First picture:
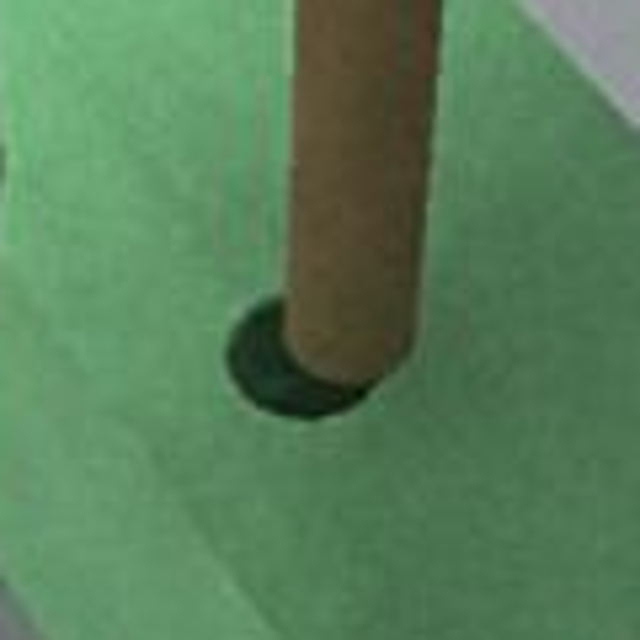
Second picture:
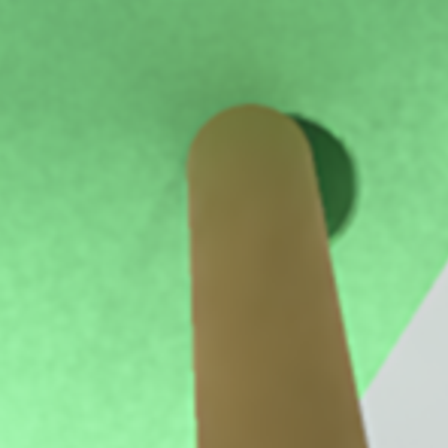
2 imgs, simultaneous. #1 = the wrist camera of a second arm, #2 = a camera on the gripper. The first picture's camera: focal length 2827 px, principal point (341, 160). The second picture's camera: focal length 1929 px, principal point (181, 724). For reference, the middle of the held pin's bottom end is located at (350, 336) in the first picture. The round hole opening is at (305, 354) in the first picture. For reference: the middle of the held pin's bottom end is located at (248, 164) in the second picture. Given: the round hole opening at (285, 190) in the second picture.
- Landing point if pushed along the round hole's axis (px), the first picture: (350, 338)
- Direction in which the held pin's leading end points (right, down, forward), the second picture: [-0.01, -0.56, 0.83]

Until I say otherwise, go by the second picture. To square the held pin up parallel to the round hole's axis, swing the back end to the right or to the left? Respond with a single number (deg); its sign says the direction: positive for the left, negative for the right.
-1

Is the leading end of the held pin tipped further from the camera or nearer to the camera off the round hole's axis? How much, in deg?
0°
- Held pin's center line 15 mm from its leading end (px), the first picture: (358, 185)

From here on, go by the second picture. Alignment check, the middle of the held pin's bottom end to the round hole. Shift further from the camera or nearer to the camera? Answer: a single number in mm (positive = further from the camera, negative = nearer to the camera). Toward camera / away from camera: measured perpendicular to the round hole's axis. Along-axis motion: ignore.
2

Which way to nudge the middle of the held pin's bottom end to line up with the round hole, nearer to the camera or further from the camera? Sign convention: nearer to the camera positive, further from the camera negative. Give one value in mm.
-2
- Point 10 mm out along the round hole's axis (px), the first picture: (308, 258)
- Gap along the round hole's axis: 0 mm
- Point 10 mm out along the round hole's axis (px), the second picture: (296, 240)
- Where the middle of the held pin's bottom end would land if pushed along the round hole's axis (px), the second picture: (248, 163)
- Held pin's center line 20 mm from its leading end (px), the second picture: (261, 271)

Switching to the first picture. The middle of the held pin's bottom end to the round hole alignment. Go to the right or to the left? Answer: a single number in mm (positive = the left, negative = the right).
3

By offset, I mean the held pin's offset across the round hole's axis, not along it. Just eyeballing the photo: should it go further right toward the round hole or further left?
It should go further left.
